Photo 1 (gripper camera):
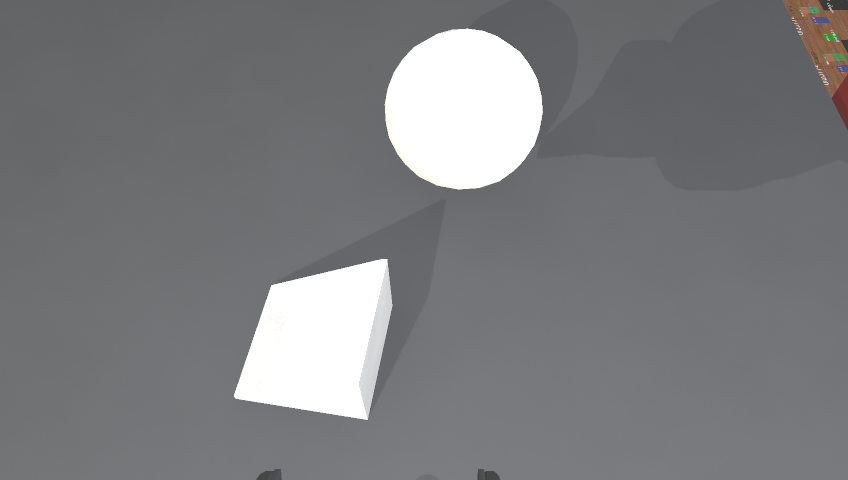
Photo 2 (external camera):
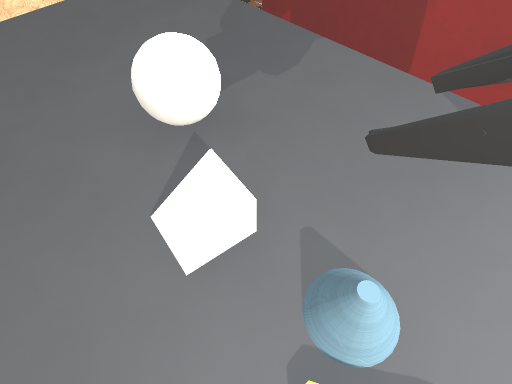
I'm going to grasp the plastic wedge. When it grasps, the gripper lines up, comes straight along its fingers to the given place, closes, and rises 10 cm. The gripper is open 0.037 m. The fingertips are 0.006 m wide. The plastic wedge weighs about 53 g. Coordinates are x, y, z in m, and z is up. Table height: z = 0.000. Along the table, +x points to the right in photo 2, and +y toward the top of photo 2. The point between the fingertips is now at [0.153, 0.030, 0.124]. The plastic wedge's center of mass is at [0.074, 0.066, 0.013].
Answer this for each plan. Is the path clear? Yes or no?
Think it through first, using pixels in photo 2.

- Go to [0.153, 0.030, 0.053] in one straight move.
Path of the gripper's tip: [405, 110] to [352, 223]
Height above the table: 0.124 m to 0.053 m
Nothing is in the way.
Answer: Yes
